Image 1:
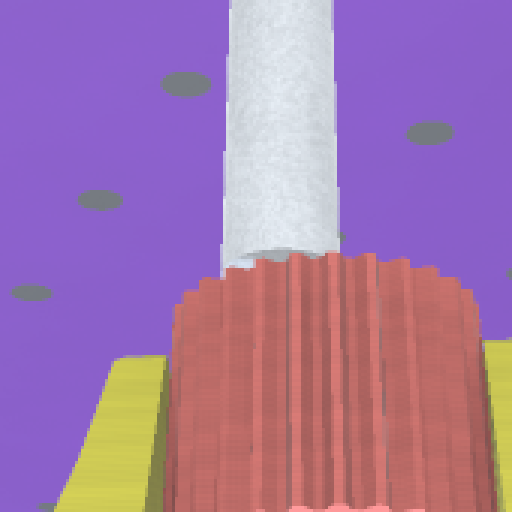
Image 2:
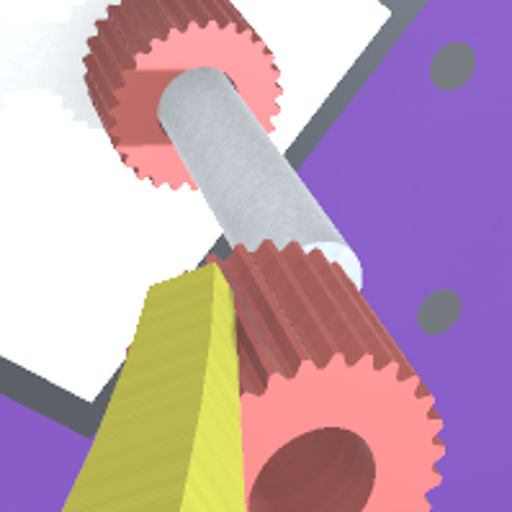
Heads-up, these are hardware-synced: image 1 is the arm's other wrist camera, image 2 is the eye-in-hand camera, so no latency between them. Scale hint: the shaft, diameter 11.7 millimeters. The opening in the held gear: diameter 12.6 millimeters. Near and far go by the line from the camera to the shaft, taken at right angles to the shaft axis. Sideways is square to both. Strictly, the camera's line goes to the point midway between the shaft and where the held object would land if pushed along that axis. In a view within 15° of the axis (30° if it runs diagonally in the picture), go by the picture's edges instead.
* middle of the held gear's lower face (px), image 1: (325, 316)
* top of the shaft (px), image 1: (281, 274)
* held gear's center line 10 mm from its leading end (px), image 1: (328, 441)
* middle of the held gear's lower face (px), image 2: (246, 358)
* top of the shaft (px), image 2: (315, 288)
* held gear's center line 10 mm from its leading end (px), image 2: (280, 426)
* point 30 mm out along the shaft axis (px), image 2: (443, 488)
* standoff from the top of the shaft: 7.9 mm
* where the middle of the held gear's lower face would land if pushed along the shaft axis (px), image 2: (222, 312)
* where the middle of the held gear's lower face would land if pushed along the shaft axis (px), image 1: (323, 227)

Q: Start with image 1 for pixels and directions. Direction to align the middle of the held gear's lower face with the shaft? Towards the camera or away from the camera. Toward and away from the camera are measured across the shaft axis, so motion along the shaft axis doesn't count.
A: away

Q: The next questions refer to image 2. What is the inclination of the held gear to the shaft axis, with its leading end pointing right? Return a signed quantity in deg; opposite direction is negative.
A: 0
